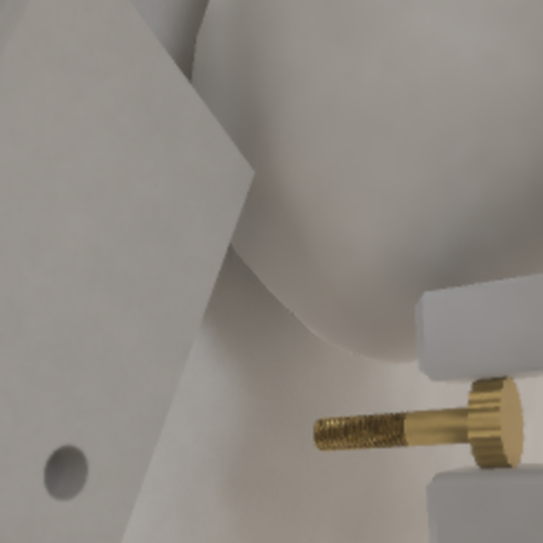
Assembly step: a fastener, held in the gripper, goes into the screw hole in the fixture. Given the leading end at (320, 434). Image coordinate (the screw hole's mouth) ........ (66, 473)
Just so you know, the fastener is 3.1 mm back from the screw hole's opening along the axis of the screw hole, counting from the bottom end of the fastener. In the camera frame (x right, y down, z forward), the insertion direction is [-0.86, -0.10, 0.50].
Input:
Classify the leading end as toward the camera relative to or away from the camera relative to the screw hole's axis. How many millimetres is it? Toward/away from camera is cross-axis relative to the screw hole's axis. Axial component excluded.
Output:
44 mm away

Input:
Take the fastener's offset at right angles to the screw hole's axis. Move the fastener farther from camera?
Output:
No

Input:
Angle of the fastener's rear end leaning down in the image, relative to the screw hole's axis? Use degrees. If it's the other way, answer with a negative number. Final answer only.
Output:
-8.8

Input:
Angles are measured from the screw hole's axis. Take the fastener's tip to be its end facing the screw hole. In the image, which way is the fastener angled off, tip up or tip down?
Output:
Tip down

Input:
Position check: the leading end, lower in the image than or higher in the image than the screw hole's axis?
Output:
higher

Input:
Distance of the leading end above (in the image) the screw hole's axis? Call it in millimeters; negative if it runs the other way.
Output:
+8
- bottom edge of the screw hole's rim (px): (62, 501)
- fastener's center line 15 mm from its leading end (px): (416, 428)
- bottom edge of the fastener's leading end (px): (320, 451)
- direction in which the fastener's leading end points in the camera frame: [-0.87, 0.05, 0.49]
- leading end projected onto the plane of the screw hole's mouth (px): (302, 432)
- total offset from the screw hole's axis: 45 mm
